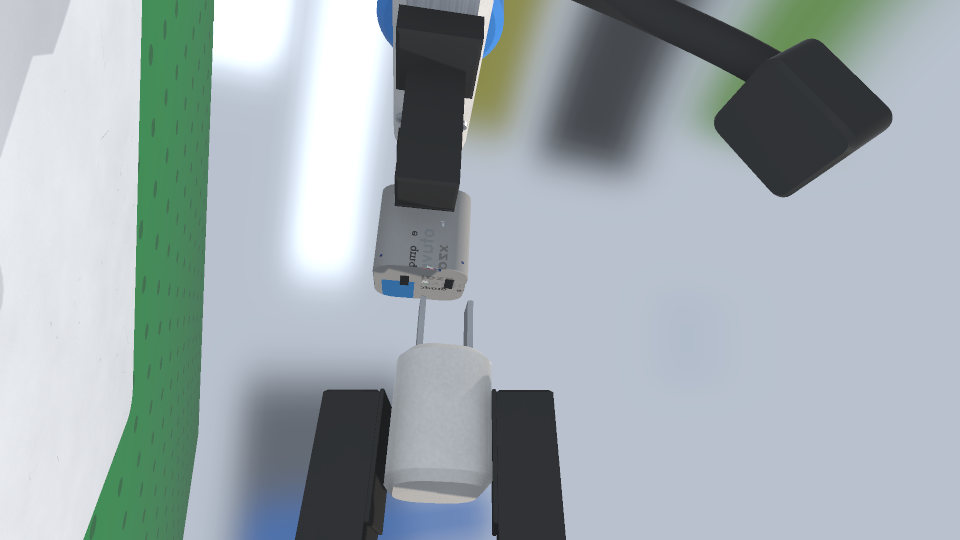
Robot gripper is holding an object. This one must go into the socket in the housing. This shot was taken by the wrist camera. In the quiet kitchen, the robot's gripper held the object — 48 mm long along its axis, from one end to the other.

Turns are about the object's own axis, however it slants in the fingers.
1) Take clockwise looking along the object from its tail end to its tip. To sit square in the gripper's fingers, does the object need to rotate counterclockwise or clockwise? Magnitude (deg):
11° counterclockwise

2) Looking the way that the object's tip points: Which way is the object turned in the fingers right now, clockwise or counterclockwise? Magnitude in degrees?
11° clockwise

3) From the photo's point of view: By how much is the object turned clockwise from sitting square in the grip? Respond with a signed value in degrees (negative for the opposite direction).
11

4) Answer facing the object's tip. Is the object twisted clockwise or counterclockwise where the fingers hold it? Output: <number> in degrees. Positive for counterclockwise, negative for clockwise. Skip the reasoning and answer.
11
